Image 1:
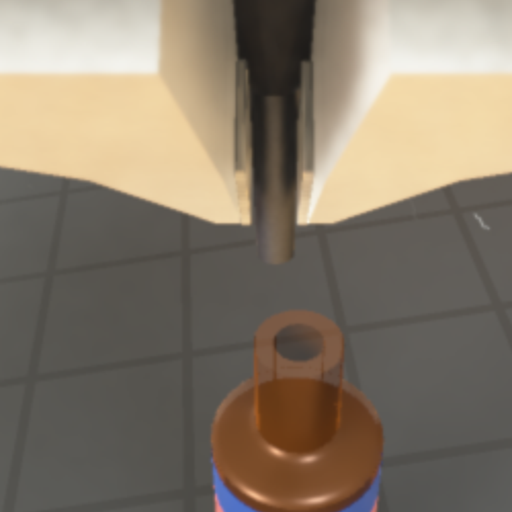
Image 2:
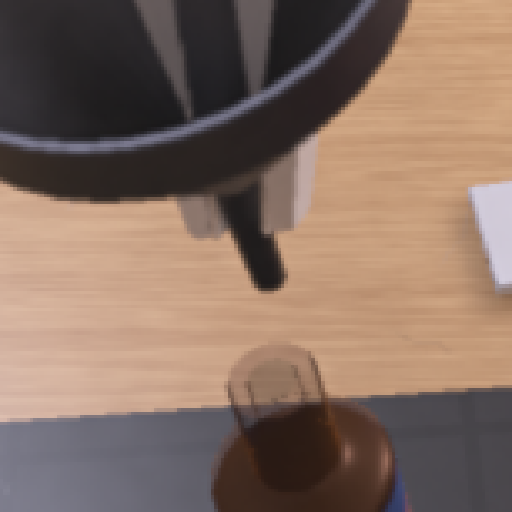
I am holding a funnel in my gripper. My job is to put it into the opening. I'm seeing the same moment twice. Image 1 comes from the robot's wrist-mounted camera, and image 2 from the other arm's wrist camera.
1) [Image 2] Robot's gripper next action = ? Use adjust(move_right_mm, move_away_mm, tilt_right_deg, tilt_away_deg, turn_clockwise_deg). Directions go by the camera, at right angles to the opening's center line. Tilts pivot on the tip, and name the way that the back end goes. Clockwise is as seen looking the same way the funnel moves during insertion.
adjust(-4.3, -1.0, 2, 7, 0)
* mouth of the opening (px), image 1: x=299, y=342
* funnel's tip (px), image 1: x=275, y=253
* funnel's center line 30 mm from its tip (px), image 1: x=273, y=54
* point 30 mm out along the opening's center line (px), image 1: x=301, y=193
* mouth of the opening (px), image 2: x=272, y=379
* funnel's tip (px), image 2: x=269, y=277
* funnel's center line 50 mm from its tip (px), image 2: x=188, y=64
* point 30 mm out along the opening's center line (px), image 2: x=230, y=250
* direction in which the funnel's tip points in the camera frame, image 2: [0.20, 0.68, 0.71]
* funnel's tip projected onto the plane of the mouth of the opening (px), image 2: x=296, y=366
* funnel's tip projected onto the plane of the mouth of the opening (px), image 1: x=276, y=353

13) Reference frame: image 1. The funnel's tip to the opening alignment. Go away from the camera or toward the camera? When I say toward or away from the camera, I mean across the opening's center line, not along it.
away

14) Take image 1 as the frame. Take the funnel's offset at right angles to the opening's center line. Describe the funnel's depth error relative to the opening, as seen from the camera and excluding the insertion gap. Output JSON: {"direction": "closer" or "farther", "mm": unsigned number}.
{"direction": "closer", "mm": 2.4}
